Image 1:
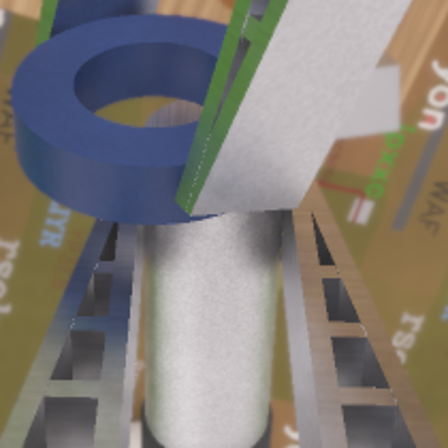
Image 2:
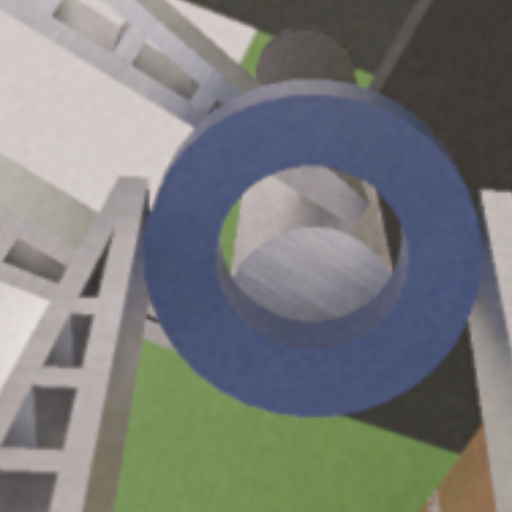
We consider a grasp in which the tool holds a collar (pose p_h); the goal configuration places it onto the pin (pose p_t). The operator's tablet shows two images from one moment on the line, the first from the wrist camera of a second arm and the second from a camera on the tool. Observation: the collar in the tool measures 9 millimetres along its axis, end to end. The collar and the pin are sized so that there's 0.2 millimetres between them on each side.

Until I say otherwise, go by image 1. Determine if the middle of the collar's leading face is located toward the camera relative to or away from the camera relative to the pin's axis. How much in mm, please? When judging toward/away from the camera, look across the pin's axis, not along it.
Toward, 6.0 mm
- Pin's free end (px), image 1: [215, 134]
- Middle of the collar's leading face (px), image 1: [154, 138]
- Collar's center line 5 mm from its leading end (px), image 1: [154, 109]
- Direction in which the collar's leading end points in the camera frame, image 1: [0.00, 0.84, 0.54]
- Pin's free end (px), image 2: [312, 310]
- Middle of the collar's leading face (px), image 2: [311, 235]
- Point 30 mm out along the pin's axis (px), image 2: [315, 409]
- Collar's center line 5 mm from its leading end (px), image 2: [311, 247]
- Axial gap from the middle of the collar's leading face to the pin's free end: 3.3 mm
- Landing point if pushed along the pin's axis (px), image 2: [311, 227]
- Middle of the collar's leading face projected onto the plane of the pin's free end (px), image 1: [154, 157]
